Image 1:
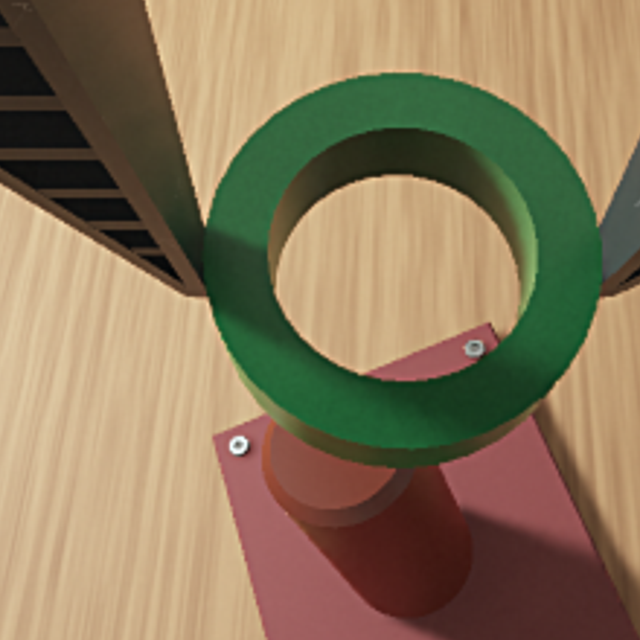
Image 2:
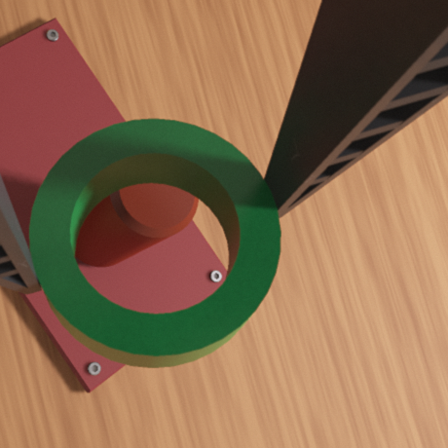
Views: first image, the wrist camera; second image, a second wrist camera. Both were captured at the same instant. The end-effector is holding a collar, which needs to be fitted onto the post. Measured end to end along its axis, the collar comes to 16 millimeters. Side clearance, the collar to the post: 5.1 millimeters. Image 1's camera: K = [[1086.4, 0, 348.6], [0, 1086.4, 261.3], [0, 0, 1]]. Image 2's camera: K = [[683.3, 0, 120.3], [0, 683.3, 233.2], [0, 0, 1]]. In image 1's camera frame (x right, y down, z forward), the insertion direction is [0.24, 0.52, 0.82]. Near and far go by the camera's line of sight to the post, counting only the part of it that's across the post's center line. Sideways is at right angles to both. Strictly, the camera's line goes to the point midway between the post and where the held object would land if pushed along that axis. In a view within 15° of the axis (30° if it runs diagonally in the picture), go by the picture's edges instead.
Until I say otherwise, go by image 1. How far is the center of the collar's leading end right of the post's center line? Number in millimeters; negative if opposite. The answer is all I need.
18.3
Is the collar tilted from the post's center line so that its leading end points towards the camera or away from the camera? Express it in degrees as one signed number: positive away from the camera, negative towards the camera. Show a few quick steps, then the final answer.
Leading end at (397, 287)
10 mm back along its center line: (400, 264)
If it were straight, that would be at (382, 250)
The difference has a component of 18.3 px towards the camera
At about 6.12 px/mm, that's 18.3 / 6.12 = 3.0 mm
Its back end leans asin(3.0 / 10) = 17° that way, so its leading end points away from the camera
So: 17
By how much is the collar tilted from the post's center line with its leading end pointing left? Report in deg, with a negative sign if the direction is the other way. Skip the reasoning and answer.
7
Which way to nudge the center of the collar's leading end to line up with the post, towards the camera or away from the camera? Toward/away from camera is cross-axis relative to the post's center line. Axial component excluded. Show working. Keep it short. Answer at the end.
Image 1: leading end at (397, 287), post at (336, 441)
Image 2: leading end at (151, 253), post at (157, 189)
Let g be the gap along the axis, d the offset away from image 1's camera, and s the offset to the right in image 1
s ≈ 18.3 mm
In image 1 it looks 13.4 mm out along the axis: 0.45 g + 0.88 d - 0.11 s = 13.4
In image 2 it looks 11.2 mm across the axis (down is positive): 1.0 d + 0.07 s = 11.2
Solving: g = 14.9 mm, d = 9.9 mm
So: towards
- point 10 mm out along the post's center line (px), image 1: (318, 414)
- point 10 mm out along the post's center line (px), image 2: (171, 178)
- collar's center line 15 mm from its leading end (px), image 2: (154, 231)
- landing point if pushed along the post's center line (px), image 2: (131, 263)
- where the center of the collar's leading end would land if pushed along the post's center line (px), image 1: (416, 334)
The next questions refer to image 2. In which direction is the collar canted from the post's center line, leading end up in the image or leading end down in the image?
down
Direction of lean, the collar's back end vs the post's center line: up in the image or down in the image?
up
